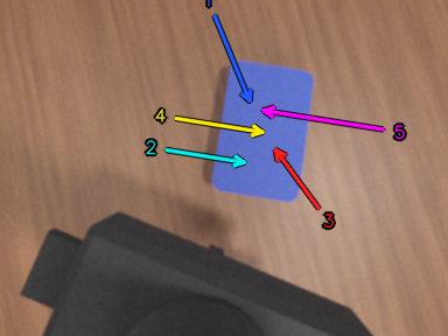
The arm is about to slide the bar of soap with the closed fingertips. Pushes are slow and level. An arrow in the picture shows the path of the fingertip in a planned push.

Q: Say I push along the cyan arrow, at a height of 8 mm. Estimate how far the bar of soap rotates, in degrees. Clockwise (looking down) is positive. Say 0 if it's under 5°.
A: -22
